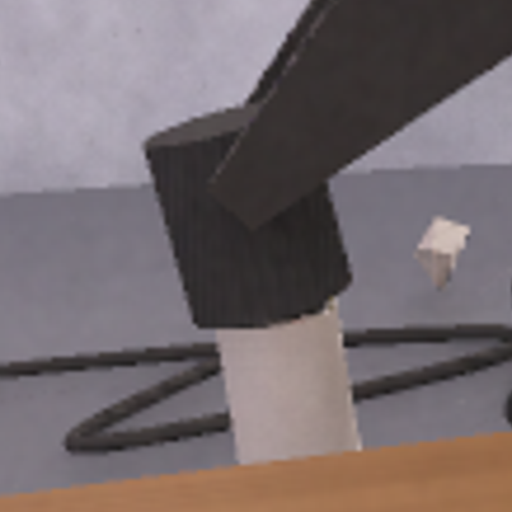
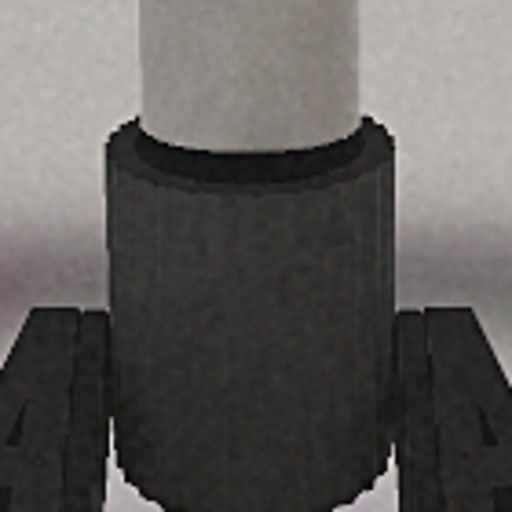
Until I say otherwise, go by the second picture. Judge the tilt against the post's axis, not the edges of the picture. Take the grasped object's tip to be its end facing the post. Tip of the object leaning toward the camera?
Yes
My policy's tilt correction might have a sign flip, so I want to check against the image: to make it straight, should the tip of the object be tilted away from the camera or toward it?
The tip should be tilted away from the camera.
